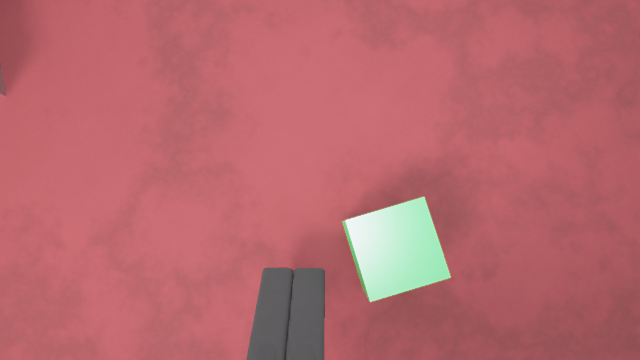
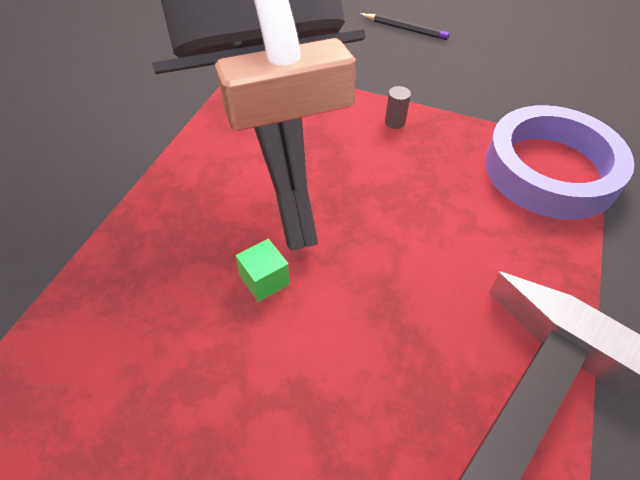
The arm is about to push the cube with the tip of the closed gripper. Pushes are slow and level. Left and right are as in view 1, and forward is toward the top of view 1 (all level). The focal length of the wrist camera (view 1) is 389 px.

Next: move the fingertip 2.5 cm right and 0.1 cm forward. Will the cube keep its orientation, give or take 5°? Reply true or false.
false

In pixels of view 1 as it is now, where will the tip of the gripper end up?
(374, 283)

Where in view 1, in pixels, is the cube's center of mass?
(390, 246)

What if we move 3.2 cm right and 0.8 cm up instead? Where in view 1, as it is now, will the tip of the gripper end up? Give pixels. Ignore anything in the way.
(401, 290)
